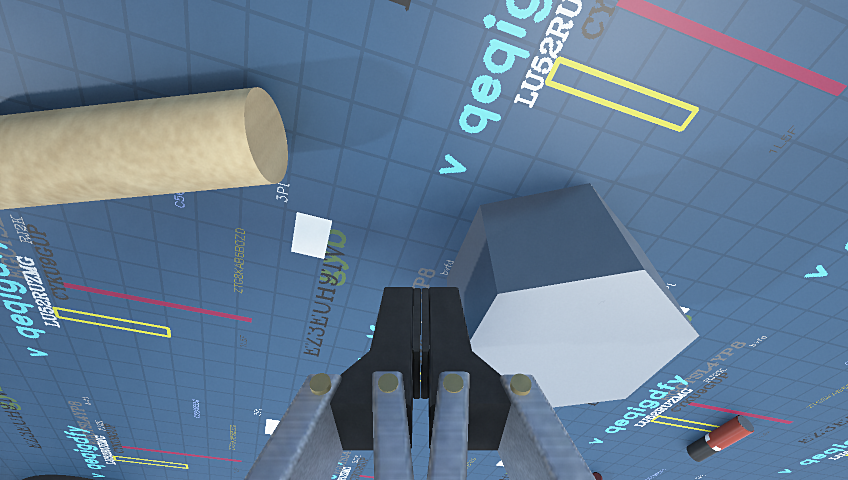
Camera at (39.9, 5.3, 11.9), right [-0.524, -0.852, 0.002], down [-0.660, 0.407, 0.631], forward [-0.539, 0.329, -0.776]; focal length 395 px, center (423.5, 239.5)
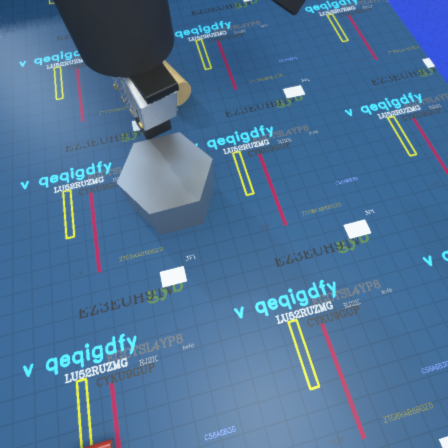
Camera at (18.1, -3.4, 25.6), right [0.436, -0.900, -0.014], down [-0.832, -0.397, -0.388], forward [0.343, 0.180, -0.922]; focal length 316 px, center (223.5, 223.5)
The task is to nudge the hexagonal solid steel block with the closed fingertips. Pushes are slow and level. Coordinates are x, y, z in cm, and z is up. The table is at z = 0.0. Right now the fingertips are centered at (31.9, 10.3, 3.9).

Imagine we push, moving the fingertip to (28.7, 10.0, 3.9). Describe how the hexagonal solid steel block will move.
It slides, and turns counterclockwise by about 25° (seen from above).

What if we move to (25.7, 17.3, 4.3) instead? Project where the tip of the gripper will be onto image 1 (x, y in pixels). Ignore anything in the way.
(360, 452)
